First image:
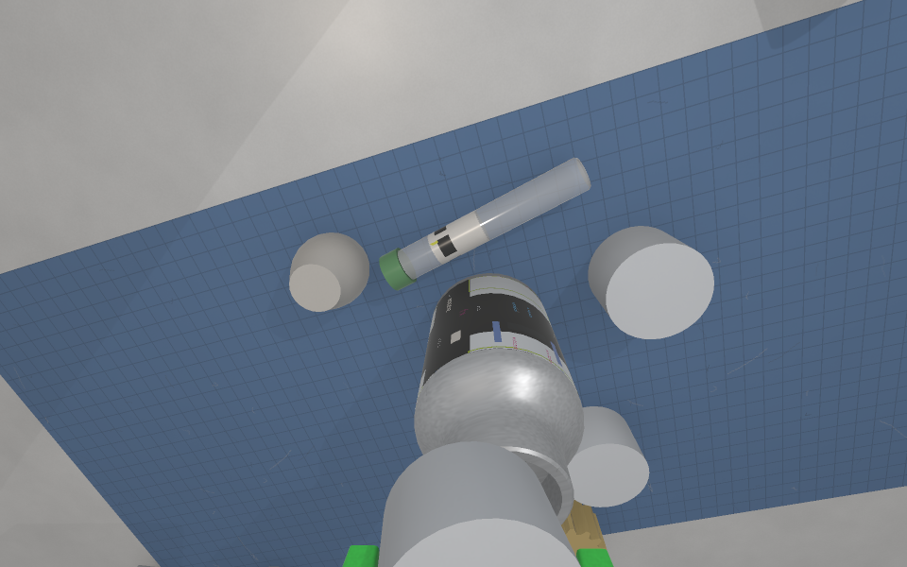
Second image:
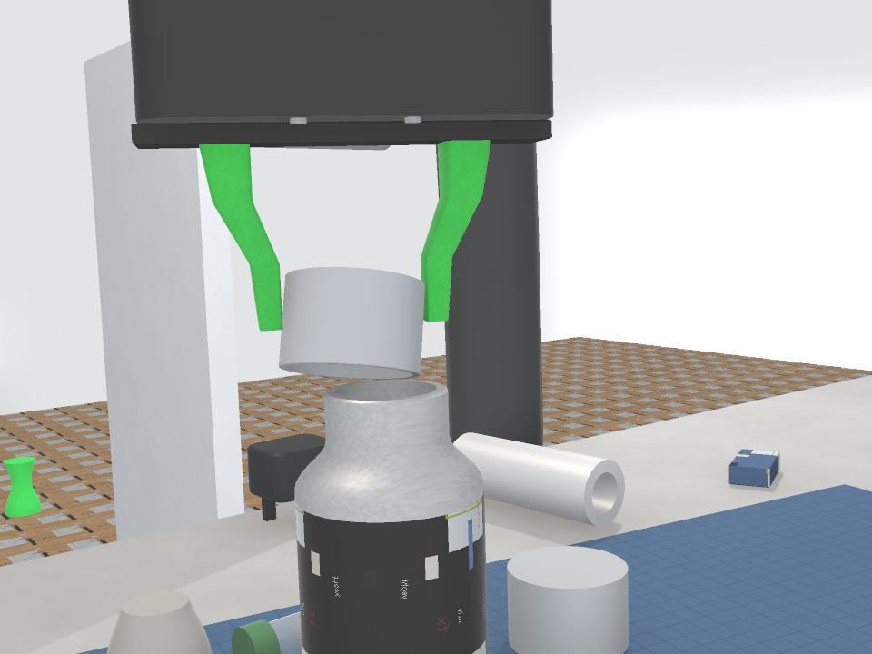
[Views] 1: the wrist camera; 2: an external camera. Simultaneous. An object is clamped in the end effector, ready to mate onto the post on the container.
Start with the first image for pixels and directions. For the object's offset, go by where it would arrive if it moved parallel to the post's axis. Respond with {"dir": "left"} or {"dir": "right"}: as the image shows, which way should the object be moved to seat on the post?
{"dir": "right"}
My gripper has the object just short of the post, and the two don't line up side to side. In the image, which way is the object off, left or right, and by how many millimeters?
Left, 11.2 mm
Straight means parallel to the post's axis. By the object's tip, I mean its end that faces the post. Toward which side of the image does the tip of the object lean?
Left
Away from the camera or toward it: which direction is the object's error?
Toward the camera.
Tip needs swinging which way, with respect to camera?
Toward the camera.
